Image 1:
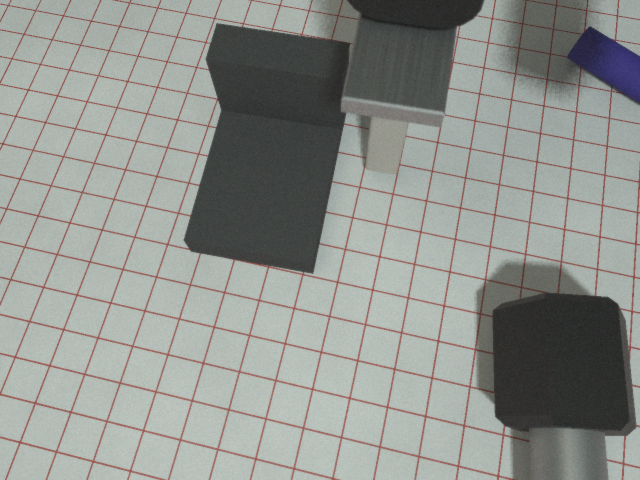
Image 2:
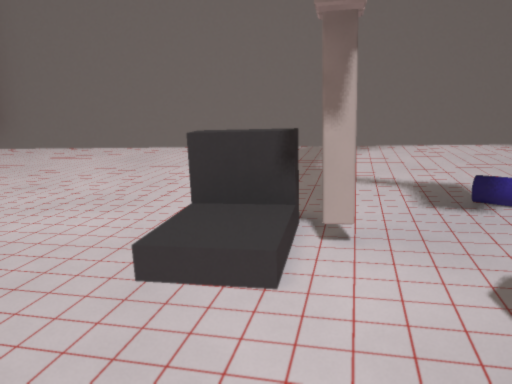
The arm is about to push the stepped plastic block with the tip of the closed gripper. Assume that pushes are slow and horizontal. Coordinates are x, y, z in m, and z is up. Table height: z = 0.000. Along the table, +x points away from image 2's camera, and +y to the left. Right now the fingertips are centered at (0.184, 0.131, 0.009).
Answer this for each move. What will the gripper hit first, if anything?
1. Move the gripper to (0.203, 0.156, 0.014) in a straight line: The stepped plastic block
